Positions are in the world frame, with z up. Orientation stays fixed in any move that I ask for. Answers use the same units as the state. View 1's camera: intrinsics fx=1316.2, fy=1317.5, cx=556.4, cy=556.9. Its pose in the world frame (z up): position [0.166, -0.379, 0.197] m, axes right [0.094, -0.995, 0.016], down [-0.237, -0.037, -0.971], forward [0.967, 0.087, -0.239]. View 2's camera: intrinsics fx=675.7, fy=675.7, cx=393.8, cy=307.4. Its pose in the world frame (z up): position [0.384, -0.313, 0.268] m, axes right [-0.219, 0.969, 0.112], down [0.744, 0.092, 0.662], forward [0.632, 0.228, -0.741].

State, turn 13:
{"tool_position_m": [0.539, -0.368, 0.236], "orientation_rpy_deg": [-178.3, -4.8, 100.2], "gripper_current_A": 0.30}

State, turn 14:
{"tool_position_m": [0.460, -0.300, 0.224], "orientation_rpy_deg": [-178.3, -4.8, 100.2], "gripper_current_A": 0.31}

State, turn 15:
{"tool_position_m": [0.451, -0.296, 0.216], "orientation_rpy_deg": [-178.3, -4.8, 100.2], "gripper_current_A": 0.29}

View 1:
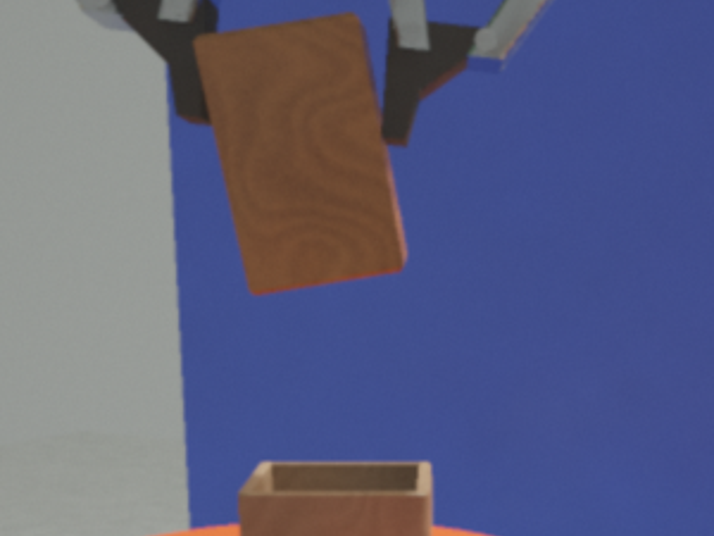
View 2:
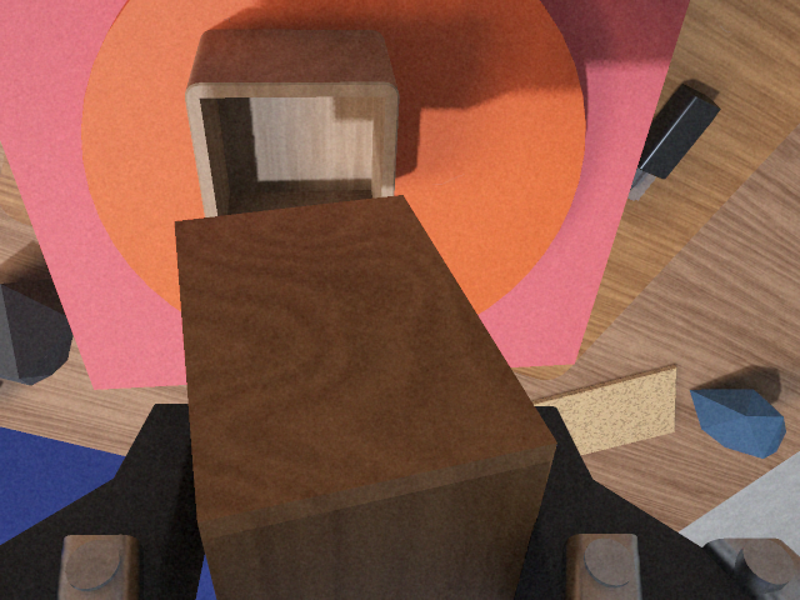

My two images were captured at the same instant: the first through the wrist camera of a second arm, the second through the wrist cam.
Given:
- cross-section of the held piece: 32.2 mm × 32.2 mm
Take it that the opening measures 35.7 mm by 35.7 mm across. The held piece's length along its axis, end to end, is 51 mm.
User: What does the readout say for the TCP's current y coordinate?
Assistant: -0.296

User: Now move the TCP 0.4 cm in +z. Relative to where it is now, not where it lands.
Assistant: [0.000, 0.000, 0.004]
